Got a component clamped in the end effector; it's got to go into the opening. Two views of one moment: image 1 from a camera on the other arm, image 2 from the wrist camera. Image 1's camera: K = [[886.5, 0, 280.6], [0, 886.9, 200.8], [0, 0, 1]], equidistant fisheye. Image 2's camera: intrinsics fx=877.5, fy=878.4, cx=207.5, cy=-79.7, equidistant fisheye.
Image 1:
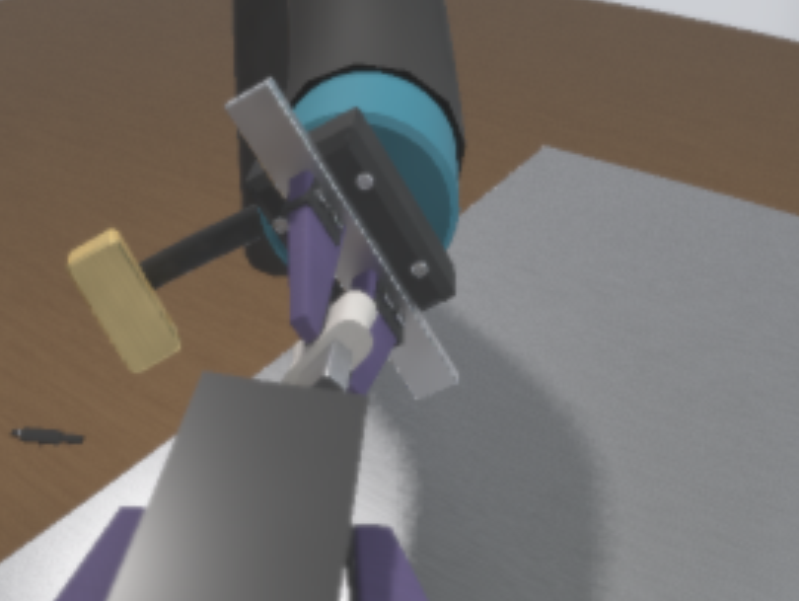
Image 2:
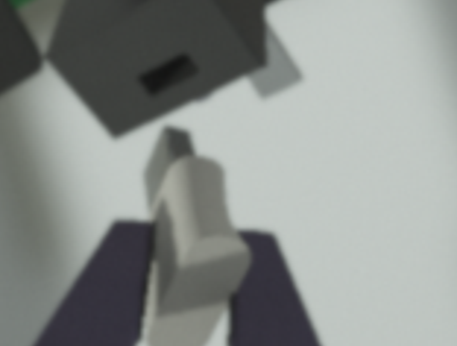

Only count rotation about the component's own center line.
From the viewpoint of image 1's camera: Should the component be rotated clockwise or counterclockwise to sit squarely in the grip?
Clockwise
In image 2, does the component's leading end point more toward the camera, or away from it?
Away
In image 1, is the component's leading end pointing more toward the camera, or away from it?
Toward
